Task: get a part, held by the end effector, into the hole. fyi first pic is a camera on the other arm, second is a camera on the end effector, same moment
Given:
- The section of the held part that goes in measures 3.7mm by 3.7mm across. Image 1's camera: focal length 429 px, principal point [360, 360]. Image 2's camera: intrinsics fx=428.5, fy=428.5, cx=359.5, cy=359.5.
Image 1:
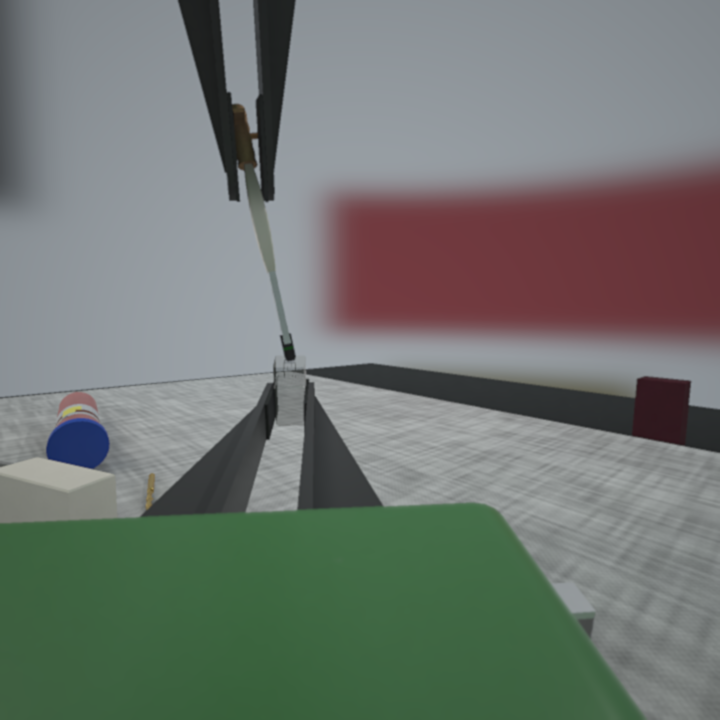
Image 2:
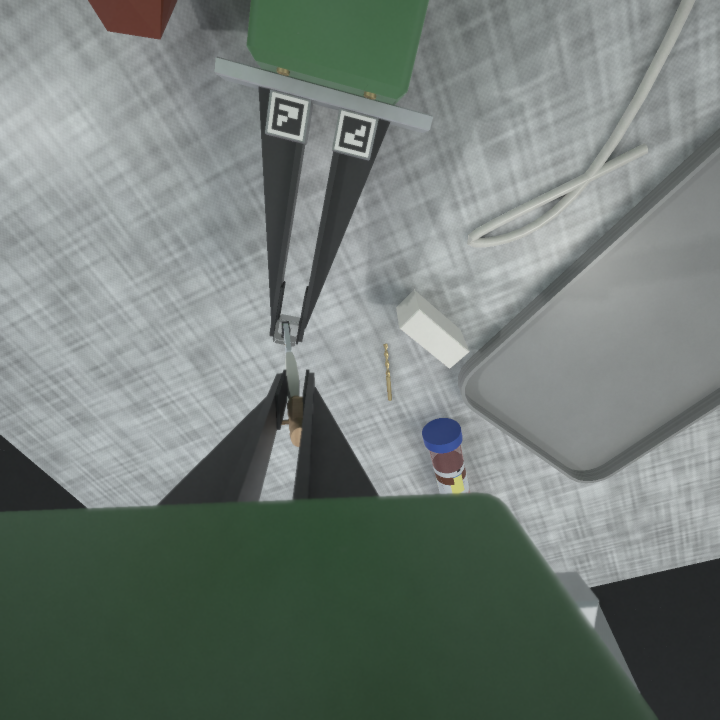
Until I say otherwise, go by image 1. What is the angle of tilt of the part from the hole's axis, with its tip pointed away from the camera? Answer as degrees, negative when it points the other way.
-16

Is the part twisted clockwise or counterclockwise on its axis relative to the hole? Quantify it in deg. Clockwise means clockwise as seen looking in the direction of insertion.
Hard to tell from this view: probably between 2° clockwise and 31° counterclockwise. A closer look or another angle would help.

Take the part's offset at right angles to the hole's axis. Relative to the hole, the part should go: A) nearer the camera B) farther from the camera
B

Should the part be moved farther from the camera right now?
Yes

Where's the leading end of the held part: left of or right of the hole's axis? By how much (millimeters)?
1 mm right

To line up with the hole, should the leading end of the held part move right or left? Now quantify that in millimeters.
1 mm left

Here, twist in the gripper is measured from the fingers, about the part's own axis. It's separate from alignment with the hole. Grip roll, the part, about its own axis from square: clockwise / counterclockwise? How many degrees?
Can't tell exactly from this view: probably between 28° clockwise and 5° counterclockwise. I'd look again from closer, or from another side.
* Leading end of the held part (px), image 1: [291, 360]
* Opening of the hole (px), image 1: [289, 361]
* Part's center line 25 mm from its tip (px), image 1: [274, 287]
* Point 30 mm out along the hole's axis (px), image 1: [285, 277]
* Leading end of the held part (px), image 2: [285, 323]
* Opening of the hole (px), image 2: [285, 334]
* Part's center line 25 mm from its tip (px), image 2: [288, 350]
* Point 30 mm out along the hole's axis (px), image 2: [279, 349]
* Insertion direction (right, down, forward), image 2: [-0.08, -0.27, 0.96]
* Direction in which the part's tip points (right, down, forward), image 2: [-0.20, -0.54, 0.82]
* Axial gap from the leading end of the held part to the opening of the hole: 3 mm
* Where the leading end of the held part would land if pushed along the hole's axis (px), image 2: [285, 322]
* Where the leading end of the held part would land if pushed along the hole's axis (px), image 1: [291, 367]
